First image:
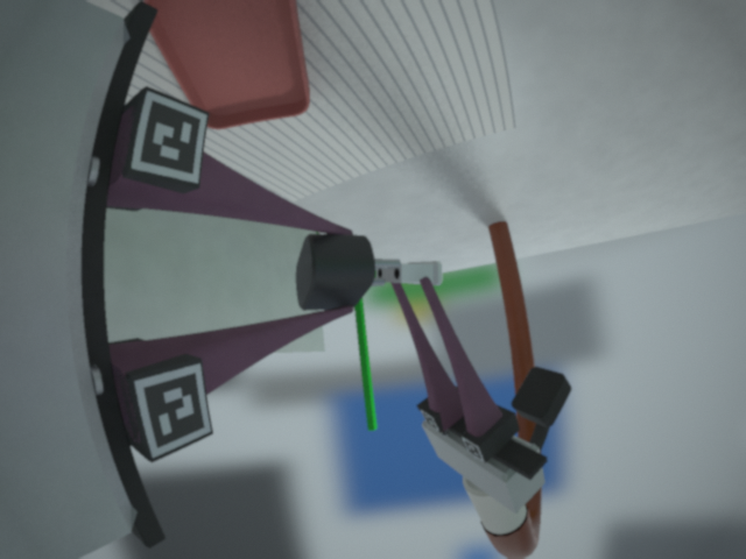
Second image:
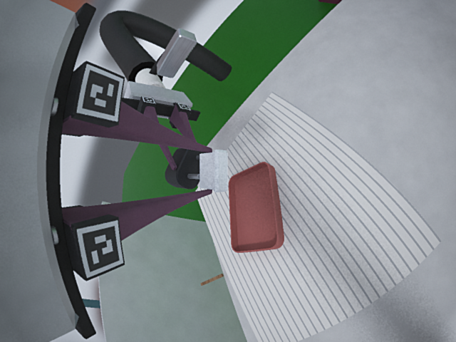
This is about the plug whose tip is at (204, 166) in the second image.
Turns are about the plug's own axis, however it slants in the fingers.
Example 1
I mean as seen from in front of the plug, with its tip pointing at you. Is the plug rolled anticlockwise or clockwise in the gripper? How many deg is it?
clockwise, 28.1°

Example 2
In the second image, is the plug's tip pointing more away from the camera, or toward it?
toward

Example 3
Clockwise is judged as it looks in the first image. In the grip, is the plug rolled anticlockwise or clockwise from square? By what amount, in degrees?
anticlockwise, 28.1°

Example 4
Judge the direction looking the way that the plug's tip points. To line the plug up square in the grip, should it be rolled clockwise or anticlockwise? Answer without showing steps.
clockwise
